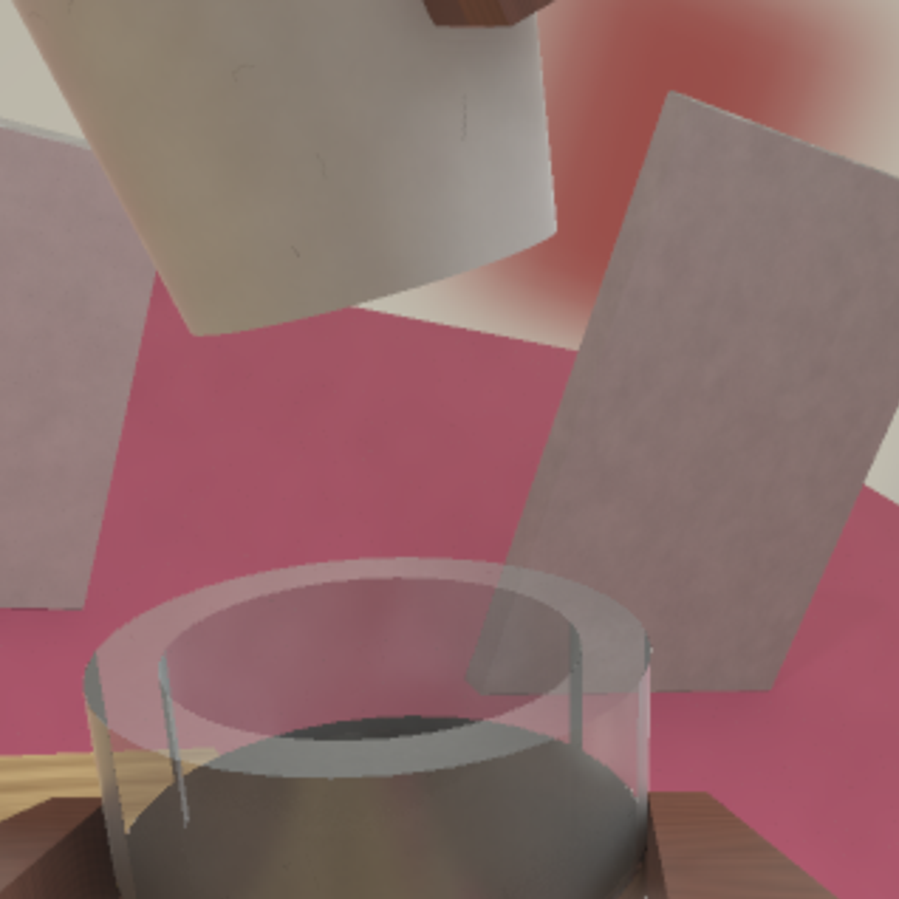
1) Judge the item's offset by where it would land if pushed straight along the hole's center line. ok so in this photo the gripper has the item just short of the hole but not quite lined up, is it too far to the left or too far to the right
too far to the right
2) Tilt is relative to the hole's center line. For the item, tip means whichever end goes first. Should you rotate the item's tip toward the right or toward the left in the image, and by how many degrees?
Toward the left, 13.6°
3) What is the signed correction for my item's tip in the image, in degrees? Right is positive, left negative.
-13.6°
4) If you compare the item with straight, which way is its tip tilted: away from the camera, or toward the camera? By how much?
Toward the camera, 2.9 degrees
